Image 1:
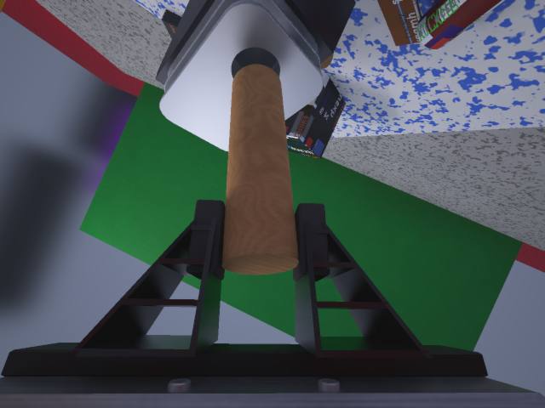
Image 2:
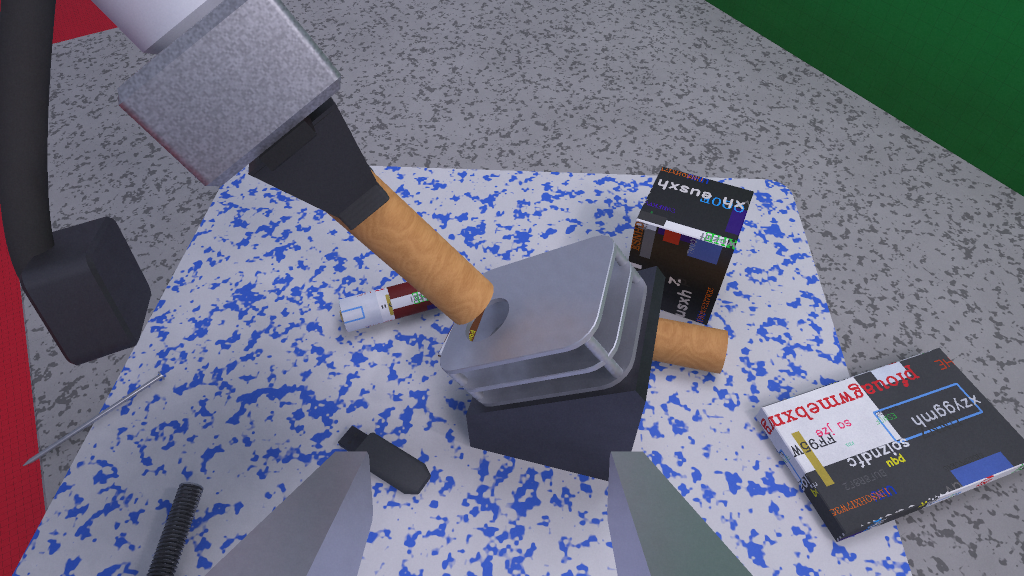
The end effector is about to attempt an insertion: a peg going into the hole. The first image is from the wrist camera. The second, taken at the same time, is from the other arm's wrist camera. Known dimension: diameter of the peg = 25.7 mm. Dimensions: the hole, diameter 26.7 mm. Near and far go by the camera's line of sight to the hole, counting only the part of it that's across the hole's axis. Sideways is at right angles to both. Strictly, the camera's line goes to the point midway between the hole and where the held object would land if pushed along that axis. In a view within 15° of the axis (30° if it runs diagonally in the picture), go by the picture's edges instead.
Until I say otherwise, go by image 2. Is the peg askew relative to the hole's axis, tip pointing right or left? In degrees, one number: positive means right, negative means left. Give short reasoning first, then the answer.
Tip at (473,302)
50 mm back along its center line: (398,235)
If it were straight, that would be at (403,232)
The difference has a component of 5.6 px left
At about 2.28 px/mm, that's 5.6 / 2.28 = 2.5 mm
Its tail end leans asin(2.5 / 50) = 3° that way, so its tip points right
So: 3
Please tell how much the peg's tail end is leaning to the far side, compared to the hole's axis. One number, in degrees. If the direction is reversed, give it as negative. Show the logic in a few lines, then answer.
If it were straight, the peg would be seen about 61° from end-on
It's seen about 62° from end-on
Its tail end leans 62 - 61 = 1° to the far side, so its tip points to the near side
So: 1
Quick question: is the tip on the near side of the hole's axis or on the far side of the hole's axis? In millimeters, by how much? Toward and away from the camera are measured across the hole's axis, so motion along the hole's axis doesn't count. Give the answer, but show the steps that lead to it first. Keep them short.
Image 2: tip at (473,302), hole at (487,319)
Image 1: tip at (256,88), hole at (255,72)
Let g be the gap along the axis, d the offset away from image 2's camera, and s the offset to the right in image 2
s ≈ 0.9 mm
In image 2 it looks 10.4 mm out along the axis: 0.85 g + 0.52 d = 10.4
In image 1 it looks 0.7 mm across the axis (right is positive): 0.99 d + 0.13 s = 0.7
Solving: g = 11.9 mm, d = 0.6 mm
So: Far side, 0.6 mm
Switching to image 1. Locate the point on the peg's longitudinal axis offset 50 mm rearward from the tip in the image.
(258,163)
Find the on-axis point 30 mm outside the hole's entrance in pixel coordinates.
(255,112)
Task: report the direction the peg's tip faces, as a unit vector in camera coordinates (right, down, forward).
[-0.05, -0.87, 0.49]
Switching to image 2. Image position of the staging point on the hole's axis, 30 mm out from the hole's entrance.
(447,280)
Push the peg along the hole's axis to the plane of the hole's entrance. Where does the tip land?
(487,317)
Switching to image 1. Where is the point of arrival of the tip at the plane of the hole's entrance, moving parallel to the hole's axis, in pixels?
(257,73)
